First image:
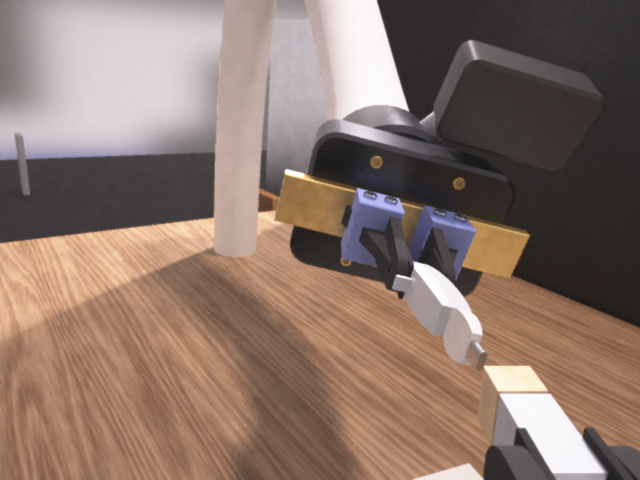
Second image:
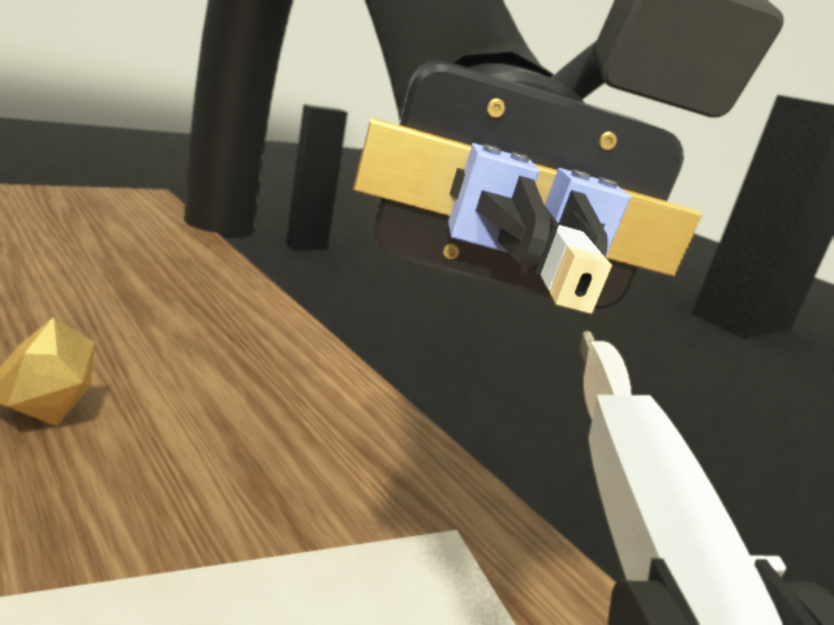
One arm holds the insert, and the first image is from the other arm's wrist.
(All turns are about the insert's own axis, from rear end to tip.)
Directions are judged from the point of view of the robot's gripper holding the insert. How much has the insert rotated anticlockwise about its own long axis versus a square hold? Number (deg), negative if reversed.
0
